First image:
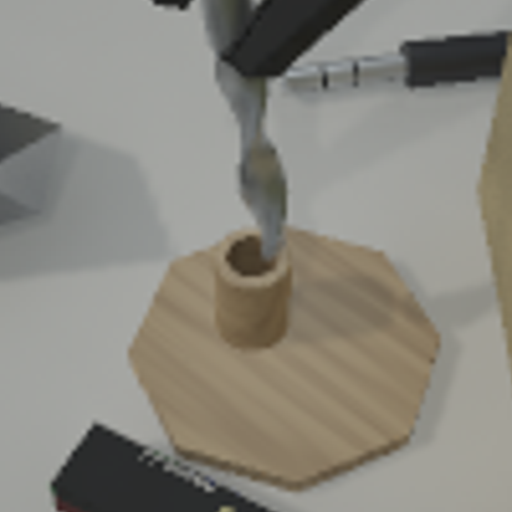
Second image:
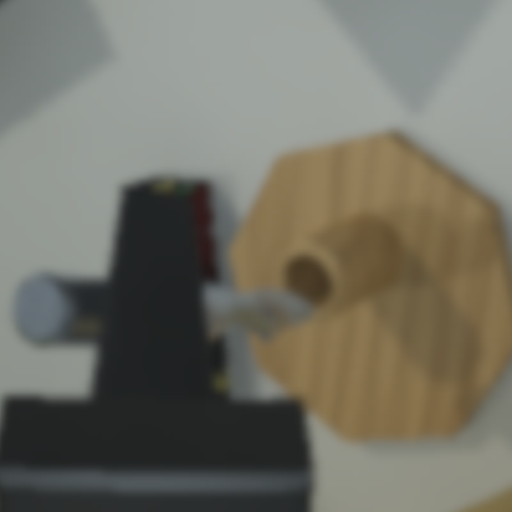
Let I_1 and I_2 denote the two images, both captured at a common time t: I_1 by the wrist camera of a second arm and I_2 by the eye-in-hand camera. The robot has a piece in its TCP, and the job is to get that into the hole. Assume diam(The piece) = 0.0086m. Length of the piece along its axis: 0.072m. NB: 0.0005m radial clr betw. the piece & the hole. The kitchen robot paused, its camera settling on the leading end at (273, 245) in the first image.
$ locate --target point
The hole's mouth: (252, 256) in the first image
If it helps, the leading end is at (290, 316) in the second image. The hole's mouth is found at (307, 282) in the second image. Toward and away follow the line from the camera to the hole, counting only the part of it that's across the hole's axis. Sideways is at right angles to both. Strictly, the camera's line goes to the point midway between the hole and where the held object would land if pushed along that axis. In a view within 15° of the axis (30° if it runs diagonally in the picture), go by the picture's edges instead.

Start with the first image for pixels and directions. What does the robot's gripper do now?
Tilt the piece's rear end 10° right and 18° closer to the camera, pivoting on its leading end. Move the piece 3.7 mm left and 2.0 mm farther from the camera. Then push it straight in.
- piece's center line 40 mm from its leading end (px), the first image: (234, 41)
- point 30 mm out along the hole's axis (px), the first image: (253, 142)
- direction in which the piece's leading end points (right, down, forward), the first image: [0.14, 0.73, 0.67]
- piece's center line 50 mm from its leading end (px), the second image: (135, 313)
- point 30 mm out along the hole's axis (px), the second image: (194, 335)
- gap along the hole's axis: 5.7 mm
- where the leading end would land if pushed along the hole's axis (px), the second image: (309, 306)
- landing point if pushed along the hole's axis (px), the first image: (272, 265)
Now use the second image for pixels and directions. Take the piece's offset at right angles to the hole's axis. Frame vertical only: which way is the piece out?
Toward the bottom
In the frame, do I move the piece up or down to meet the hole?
up
